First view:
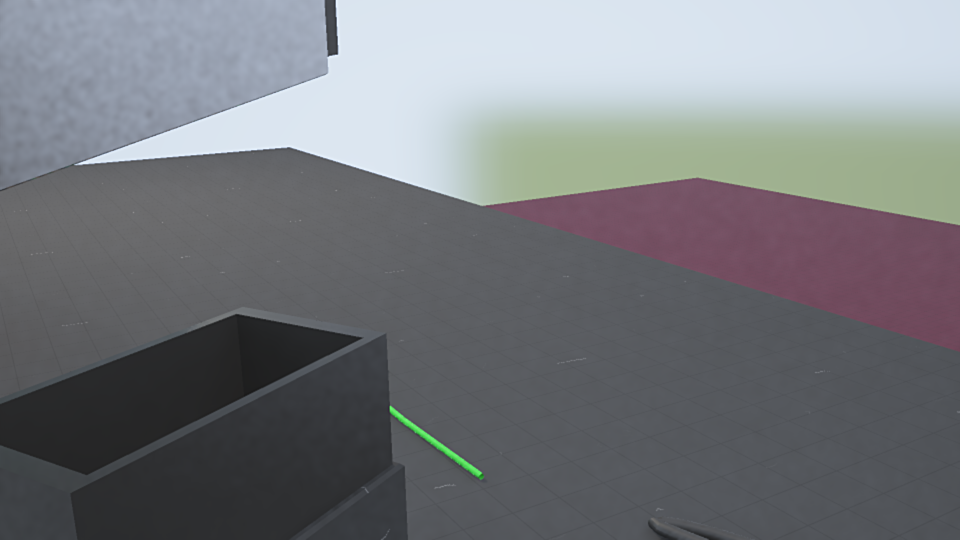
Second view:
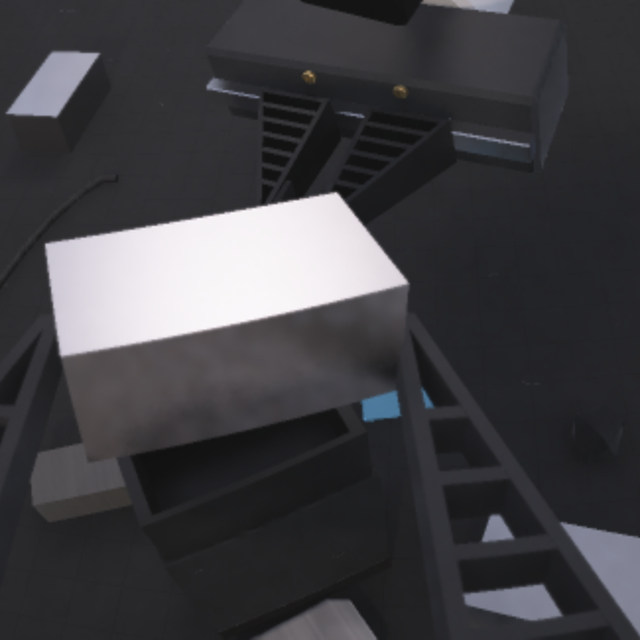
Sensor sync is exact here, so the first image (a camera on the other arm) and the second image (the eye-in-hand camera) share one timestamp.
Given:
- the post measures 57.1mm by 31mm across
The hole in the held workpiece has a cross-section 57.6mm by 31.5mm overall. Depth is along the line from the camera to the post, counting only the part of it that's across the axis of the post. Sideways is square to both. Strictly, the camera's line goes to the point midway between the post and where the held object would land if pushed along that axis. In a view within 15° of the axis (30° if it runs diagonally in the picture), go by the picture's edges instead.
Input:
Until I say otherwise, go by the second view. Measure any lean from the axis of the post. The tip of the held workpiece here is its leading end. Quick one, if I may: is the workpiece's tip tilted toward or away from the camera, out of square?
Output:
Toward
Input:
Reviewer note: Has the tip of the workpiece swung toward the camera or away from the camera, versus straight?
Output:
The tip has swung 10° toward the camera.
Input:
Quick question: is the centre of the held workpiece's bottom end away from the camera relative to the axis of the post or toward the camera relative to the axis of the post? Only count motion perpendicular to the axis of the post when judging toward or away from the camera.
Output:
Toward
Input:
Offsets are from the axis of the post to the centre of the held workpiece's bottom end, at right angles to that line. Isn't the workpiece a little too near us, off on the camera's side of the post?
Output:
Yes
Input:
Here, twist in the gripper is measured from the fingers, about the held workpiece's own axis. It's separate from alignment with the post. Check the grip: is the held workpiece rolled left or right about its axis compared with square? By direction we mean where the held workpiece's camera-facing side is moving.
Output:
Right
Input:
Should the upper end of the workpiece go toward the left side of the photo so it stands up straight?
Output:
Yes
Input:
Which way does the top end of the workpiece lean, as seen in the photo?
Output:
Right
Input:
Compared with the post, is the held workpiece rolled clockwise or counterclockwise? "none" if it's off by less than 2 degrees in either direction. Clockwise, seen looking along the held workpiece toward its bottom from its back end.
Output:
Clockwise
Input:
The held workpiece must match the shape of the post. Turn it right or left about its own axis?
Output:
Right
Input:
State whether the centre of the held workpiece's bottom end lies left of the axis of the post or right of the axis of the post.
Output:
Right
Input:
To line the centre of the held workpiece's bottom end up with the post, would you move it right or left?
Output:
Left
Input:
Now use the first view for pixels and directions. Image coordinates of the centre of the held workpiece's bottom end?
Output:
[78, 105]
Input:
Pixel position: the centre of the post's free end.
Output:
[178, 376]
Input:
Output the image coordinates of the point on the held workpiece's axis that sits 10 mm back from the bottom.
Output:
[63, 29]
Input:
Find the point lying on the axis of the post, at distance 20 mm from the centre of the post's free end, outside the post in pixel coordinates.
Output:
[162, 238]
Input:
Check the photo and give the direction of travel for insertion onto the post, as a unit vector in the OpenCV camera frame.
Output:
[0.02, 0.96, 0.26]
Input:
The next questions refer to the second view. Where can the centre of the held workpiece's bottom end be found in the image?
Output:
[225, 372]
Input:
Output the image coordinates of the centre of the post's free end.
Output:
[231, 431]
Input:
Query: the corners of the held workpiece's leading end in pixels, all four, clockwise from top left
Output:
[67, 346], [335, 293], [399, 390], [88, 463]
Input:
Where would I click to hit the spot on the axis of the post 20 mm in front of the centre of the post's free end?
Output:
[213, 388]
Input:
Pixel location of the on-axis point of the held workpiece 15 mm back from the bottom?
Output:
[220, 314]
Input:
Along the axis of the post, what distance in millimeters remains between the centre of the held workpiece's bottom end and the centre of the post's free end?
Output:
38 mm
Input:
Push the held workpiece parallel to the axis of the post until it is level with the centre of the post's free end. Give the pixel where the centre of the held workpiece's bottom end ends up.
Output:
[257, 457]
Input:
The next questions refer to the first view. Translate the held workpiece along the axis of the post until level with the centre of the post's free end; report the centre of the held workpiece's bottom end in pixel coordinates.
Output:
[114, 372]
